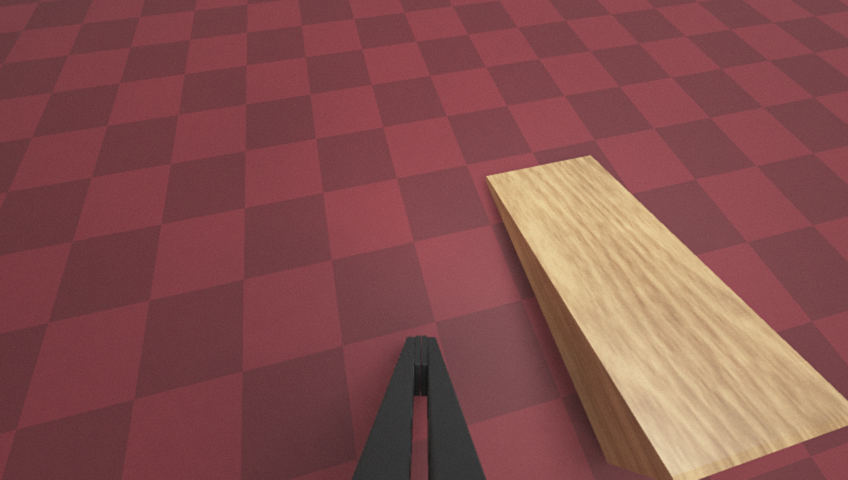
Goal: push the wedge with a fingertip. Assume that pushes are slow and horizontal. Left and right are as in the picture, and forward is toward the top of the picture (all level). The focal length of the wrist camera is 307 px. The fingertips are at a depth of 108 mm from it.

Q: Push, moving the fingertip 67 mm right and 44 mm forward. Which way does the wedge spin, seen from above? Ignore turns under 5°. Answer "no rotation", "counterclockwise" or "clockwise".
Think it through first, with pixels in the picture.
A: The push goes from [421, 349] to [582, 238].
In the picture, it goes mostly right.
The center of mass is at [631, 306]. Projected to the push's height, it's at [623, 310].
The push's line passes above the center of mass.
Pushing right, above the center of mass, turns it clockwise.
Answer: clockwise
